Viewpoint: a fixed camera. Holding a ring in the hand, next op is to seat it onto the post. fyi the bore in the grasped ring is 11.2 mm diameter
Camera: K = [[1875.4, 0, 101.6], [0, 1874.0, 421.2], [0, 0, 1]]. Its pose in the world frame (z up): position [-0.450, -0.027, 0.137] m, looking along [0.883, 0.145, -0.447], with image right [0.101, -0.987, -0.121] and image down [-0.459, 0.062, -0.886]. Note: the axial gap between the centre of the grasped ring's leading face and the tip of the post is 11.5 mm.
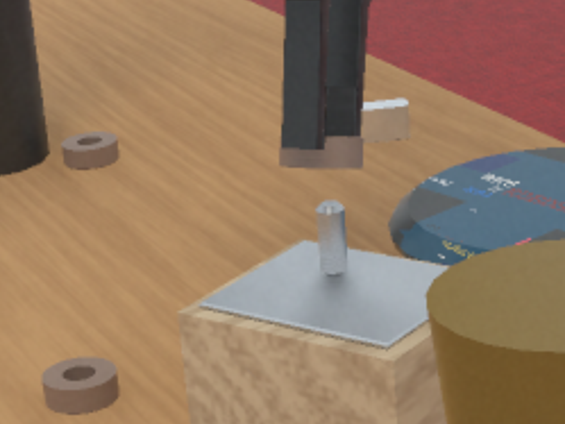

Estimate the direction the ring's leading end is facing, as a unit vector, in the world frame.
[-0.30, 0.11, -0.95]

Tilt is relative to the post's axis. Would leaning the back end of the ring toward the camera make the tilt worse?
No

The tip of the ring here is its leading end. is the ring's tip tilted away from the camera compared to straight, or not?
no

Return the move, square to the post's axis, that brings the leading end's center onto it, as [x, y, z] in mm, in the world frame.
[-0.6, -1.9, 0.0]

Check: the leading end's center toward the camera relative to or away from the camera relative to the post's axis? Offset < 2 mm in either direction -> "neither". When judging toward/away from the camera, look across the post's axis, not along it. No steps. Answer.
neither

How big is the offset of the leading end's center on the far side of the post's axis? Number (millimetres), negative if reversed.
0.6

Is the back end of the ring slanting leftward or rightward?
It slants rightward.

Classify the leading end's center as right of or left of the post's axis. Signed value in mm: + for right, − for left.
-1.9

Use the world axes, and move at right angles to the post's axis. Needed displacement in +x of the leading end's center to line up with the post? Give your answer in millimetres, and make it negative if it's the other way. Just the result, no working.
-0.6
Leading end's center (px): (320, 167)
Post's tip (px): (329, 203)
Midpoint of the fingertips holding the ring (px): (321, 147)
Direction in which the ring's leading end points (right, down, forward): [-0.03, 0.98, 0.18]
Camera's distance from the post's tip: 57.3 cm
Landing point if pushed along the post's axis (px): (323, 203)
